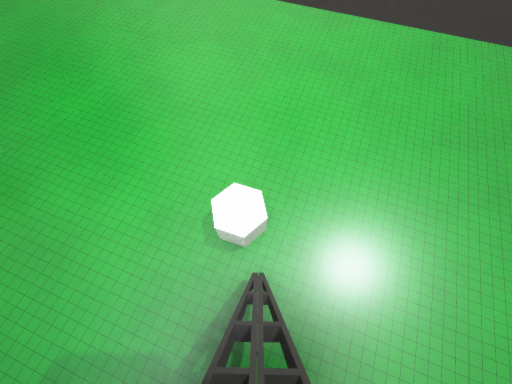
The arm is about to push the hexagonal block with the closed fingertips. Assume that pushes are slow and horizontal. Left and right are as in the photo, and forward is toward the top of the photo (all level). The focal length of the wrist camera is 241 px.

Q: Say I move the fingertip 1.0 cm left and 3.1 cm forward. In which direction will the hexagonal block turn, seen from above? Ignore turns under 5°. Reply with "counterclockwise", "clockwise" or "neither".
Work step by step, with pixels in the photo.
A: The push goes from (258, 275) to (245, 232).
In the photo, it goes mostly up.
The center of mass is at (240, 215).
The push's line passes through the center of mass.
Pushing up, through the center of mass, slides it with almost no turn.
Answer: neither

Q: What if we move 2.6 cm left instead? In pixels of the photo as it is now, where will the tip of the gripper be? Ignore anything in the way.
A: (220, 275)

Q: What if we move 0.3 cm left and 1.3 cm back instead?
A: (253, 296)
